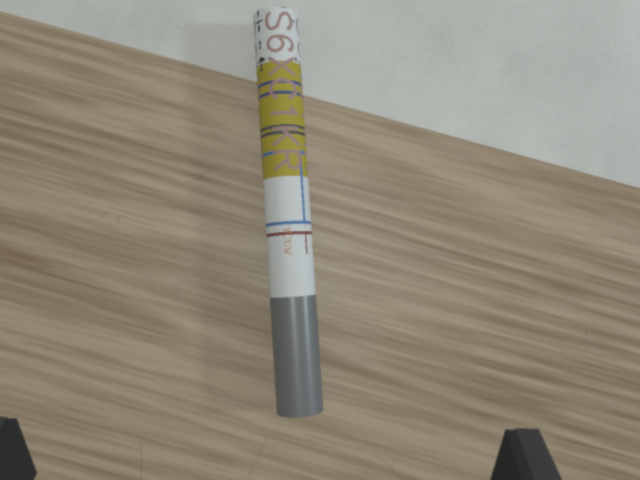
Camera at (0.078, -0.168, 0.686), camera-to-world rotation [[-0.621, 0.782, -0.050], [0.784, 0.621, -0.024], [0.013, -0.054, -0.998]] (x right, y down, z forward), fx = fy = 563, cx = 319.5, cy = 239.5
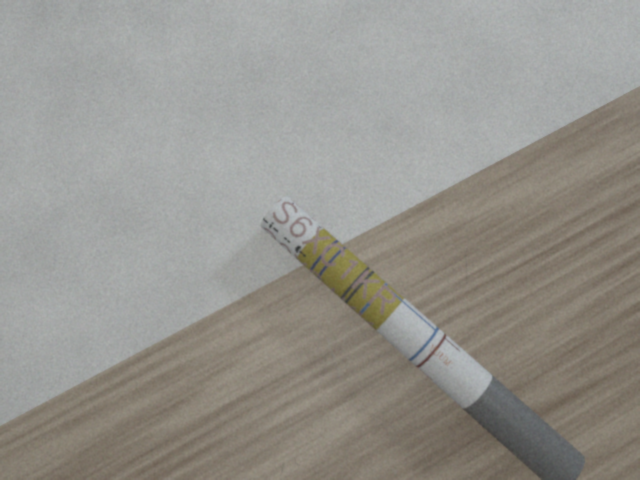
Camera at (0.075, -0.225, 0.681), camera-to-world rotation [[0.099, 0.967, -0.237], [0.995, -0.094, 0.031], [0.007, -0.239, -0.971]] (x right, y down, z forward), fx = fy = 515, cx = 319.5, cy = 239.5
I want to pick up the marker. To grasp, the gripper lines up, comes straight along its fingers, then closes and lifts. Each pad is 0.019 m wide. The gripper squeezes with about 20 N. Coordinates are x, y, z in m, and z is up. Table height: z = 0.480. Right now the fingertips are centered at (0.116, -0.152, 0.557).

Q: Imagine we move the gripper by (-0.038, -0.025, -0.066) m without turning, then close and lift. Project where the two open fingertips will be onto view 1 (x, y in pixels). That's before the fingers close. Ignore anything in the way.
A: (140, 251) and (443, 259)

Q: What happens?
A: It's held firmly, and lifts cleanly.

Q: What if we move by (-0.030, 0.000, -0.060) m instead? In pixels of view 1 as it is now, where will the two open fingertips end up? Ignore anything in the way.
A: (176, 318) and (491, 326)

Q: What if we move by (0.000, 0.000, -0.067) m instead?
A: (127, 384) and (432, 391)

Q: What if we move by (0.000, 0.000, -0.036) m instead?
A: (91, 406) and (455, 414)

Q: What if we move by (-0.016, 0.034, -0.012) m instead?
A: (203, 465) and (628, 474)
